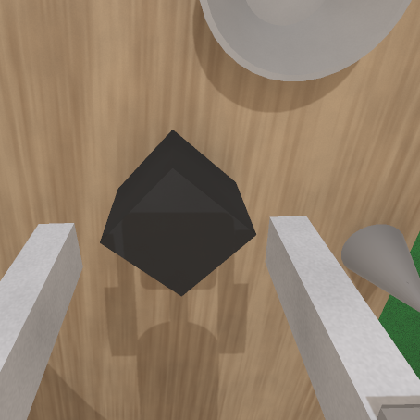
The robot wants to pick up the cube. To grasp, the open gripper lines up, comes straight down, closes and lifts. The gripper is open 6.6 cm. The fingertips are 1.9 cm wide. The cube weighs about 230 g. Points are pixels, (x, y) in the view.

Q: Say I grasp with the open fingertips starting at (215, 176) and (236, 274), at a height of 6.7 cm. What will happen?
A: The fingers miss it, and close on air.
